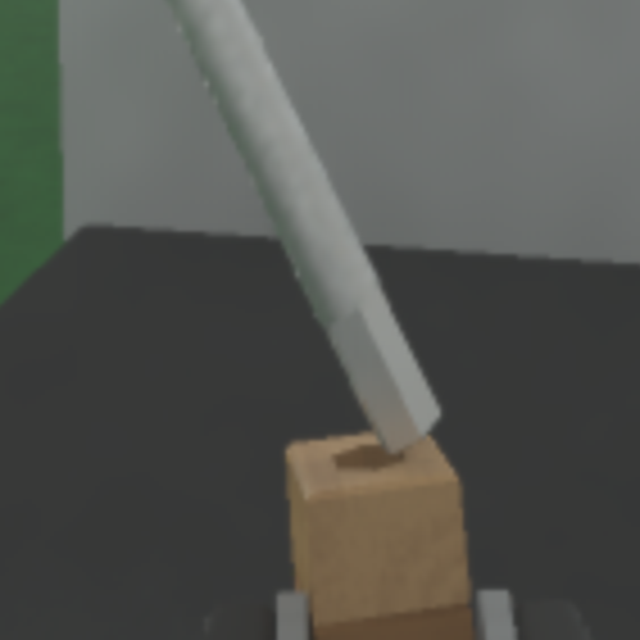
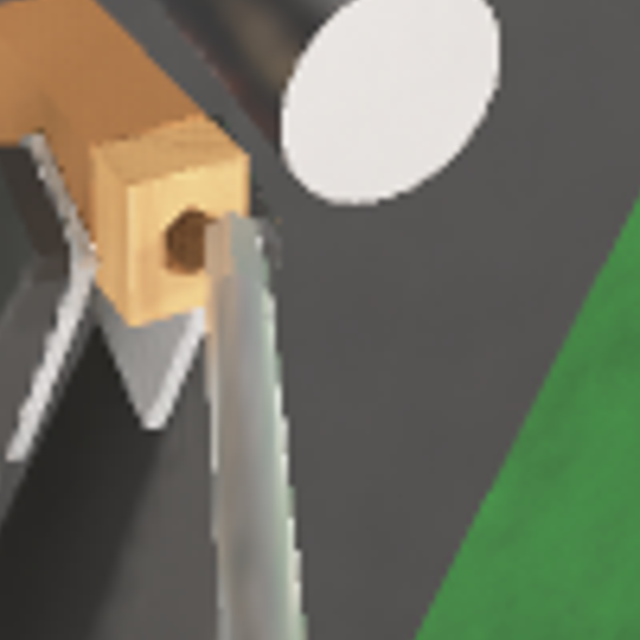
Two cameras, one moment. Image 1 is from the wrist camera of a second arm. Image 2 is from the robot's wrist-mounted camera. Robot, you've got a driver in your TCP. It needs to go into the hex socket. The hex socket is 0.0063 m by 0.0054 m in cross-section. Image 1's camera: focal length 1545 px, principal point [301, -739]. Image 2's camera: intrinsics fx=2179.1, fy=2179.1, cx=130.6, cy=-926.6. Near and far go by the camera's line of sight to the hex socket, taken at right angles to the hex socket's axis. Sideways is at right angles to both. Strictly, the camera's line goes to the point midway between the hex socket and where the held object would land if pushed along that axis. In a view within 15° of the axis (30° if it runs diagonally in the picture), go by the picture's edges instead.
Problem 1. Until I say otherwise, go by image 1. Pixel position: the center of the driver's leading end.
[413, 434]
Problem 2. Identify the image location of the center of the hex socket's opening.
[368, 457]
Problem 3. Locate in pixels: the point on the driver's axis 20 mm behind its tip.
[289, 177]
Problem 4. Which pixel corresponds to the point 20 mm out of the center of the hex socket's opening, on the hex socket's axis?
[346, 161]
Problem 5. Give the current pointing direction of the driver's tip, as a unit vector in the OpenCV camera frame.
[0.49, 0.82, -0.30]
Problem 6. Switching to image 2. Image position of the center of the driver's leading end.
[233, 238]
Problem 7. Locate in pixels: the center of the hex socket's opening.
[190, 242]
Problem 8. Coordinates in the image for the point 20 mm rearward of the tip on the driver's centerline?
[243, 381]
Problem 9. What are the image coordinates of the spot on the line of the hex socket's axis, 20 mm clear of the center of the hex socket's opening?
[302, 372]
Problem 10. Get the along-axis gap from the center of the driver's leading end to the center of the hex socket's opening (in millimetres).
1.1 mm
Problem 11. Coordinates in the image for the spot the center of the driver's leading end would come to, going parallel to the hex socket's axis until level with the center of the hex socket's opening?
[228, 232]
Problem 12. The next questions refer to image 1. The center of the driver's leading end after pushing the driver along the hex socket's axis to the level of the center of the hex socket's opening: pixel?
[414, 451]
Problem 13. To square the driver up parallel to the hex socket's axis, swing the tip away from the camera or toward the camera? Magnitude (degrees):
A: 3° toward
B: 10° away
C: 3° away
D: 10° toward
A
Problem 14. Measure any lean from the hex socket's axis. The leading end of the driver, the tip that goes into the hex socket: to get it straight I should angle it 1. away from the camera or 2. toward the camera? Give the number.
2
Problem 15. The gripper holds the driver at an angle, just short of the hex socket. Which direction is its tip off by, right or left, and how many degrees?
Right, 25 degrees
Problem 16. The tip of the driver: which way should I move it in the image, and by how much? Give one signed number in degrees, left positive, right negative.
25°
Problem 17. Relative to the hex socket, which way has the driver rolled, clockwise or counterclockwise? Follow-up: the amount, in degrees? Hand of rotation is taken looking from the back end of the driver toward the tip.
counterclockwise, 7°
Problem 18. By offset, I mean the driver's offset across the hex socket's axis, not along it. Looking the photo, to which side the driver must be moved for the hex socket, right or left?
Left
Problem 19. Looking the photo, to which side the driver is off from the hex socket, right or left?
Right
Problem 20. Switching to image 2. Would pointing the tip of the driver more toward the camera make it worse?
No
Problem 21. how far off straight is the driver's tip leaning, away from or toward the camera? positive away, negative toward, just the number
+16°
